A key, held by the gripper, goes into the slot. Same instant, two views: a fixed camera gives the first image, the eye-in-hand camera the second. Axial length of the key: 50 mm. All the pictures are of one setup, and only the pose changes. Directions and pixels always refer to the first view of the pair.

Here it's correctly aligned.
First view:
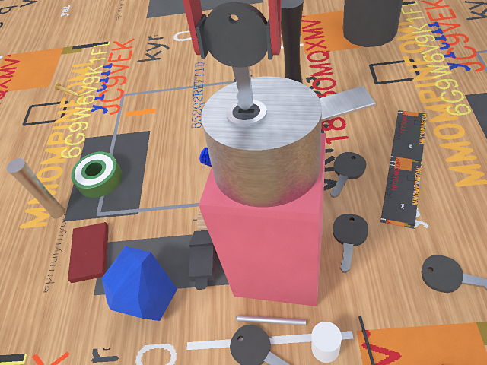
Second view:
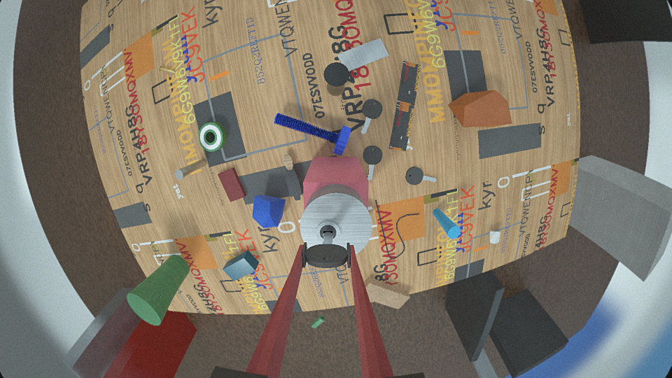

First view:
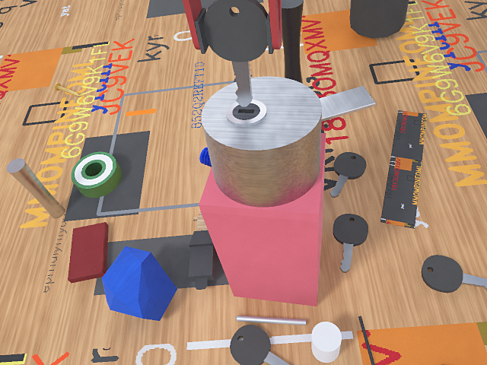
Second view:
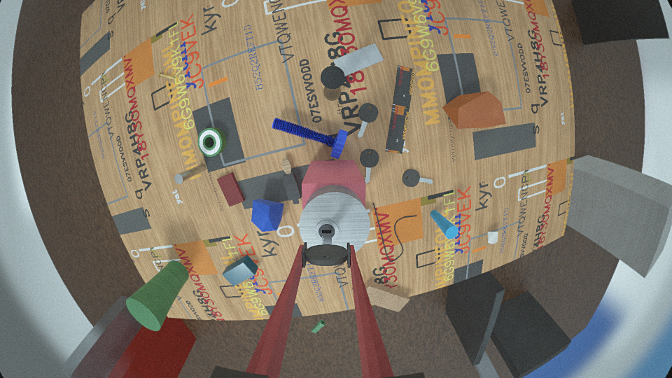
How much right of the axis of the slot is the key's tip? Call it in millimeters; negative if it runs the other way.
-0.3
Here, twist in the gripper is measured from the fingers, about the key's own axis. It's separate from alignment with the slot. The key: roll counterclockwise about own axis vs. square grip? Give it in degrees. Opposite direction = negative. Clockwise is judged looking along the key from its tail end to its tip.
0
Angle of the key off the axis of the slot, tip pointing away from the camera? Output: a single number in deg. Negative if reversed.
-2
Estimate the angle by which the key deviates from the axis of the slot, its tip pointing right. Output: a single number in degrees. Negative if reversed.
-1
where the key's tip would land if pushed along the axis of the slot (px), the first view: (245, 113)

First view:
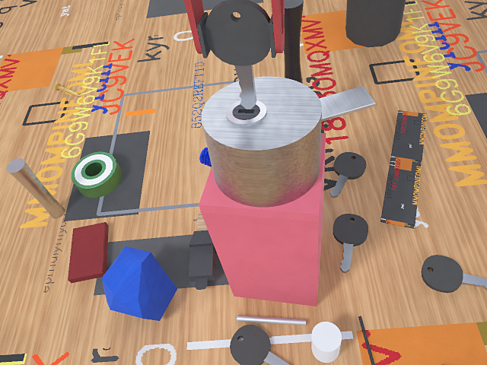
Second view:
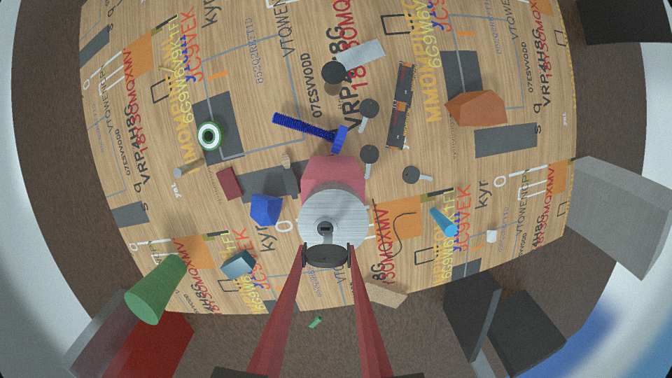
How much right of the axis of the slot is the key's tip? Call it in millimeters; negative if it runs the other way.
1.6
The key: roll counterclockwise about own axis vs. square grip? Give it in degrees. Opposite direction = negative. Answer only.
0
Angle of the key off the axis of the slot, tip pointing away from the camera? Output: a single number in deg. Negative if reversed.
0
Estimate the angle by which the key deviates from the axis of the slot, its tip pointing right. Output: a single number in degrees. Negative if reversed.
1
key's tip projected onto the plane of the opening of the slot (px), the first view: (249, 114)
